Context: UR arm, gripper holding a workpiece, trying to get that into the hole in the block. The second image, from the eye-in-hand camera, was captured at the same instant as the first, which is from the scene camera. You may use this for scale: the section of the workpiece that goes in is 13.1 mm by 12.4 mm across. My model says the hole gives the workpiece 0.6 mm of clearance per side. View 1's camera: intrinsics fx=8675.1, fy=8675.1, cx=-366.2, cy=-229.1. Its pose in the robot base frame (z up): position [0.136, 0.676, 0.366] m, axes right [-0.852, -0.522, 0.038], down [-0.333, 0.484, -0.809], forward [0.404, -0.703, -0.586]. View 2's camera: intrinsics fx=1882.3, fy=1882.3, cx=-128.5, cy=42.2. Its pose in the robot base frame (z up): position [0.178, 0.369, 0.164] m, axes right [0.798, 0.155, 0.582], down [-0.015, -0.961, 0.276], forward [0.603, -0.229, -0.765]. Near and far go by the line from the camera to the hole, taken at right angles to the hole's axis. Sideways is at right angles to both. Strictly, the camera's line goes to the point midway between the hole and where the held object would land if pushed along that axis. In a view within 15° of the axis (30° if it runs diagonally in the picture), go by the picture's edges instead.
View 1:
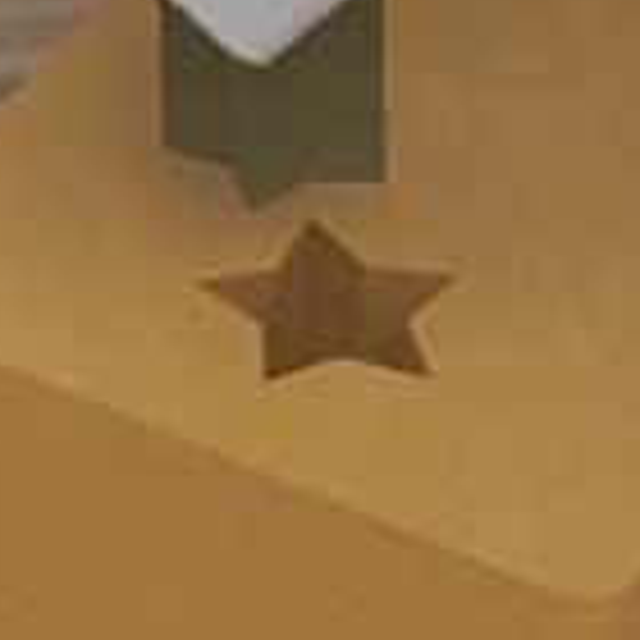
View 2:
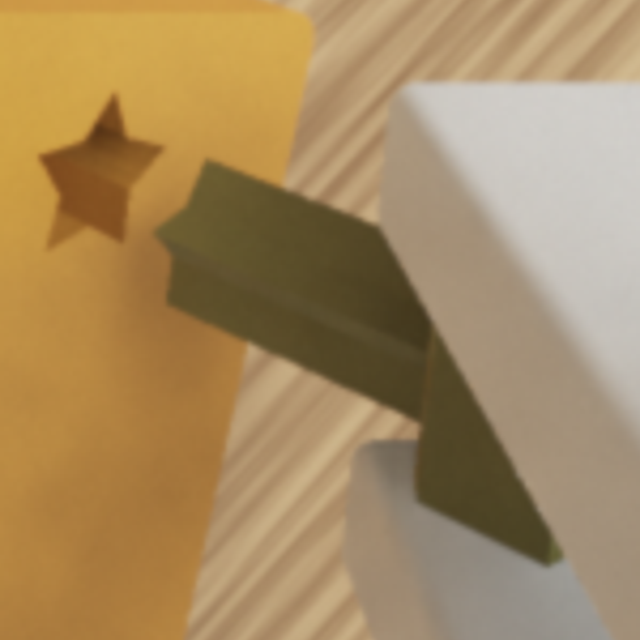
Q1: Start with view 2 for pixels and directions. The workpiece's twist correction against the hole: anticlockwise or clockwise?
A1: The twist correction is clockwise.

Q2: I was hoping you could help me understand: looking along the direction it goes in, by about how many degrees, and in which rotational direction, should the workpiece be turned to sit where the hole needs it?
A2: 12° clockwise
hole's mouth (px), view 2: (98, 178)

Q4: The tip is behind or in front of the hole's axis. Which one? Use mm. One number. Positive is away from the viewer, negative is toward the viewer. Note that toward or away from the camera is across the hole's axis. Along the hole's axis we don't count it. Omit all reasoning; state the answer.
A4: 5

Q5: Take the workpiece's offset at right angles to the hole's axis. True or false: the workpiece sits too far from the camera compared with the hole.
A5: True
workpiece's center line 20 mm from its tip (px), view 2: (403, 317)
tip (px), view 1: (284, 144)
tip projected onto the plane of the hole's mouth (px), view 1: (272, 256)
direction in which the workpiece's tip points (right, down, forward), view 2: [-0.67, -0.27, 0.70]
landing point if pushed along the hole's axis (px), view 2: (134, 198)
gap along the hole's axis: 8 mm

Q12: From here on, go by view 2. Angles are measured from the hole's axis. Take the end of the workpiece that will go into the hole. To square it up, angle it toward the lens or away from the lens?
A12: Away from the lens

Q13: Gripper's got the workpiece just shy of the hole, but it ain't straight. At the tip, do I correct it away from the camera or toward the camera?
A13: Away
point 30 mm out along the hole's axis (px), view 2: (370, 311)
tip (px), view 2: (200, 231)
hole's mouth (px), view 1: (331, 307)

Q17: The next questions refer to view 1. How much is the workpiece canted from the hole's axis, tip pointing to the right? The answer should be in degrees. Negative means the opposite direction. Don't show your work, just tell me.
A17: 6

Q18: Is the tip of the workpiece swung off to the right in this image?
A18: Yes.

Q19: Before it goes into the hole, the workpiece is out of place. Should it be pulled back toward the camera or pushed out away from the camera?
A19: Pulled back

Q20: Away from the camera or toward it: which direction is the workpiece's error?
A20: Away from the camera.
